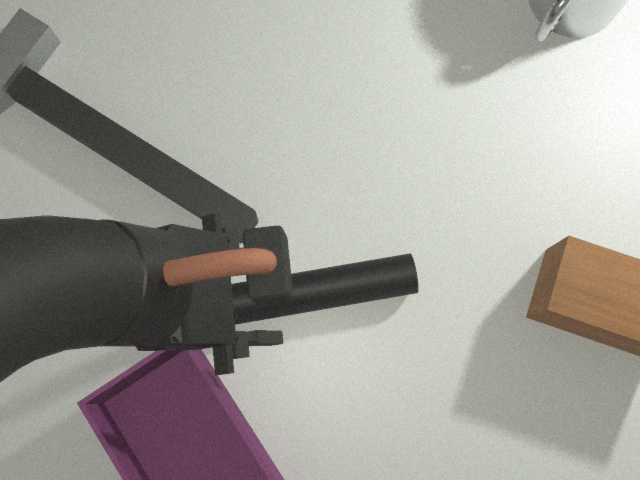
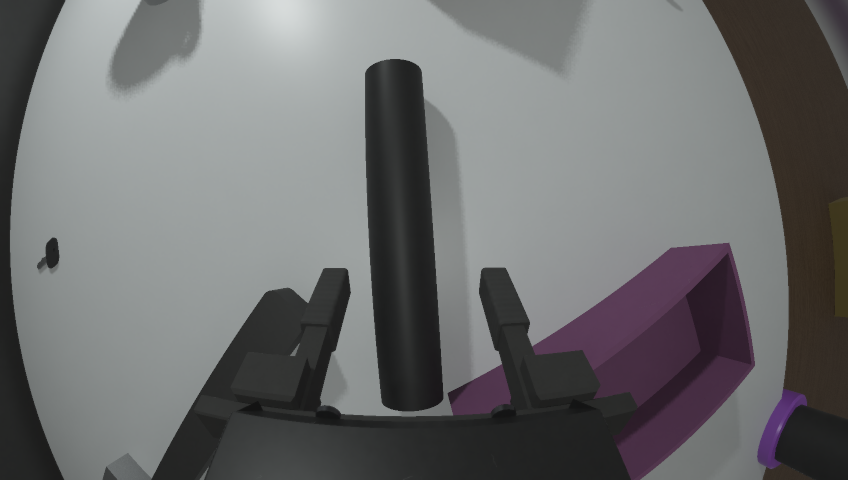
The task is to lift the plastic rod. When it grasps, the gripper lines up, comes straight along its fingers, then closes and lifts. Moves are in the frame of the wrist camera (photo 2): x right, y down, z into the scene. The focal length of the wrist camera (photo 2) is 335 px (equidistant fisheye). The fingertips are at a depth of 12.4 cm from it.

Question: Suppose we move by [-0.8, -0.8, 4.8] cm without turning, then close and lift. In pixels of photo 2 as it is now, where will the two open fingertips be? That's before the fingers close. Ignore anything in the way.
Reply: [355, 254] and [449, 254]

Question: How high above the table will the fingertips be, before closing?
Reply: 0.8 cm

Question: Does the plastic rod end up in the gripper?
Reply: Yes.
